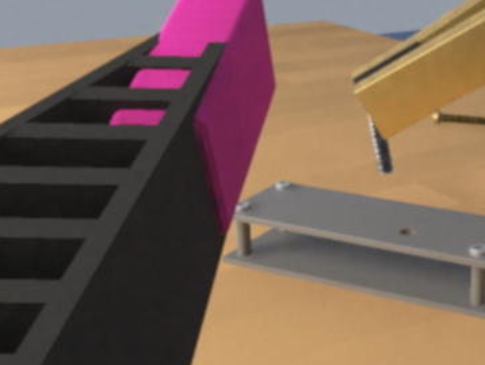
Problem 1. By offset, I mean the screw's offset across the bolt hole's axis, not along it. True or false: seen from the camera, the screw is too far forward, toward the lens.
False
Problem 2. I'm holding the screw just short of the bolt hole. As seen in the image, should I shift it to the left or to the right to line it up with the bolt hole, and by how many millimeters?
To the right, 6.8 mm
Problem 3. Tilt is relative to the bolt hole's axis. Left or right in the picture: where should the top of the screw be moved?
Right
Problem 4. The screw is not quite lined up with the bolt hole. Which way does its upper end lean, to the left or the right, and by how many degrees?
To the left, 10°
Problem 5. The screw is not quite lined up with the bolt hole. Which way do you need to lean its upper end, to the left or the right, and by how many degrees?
To the right, 10°
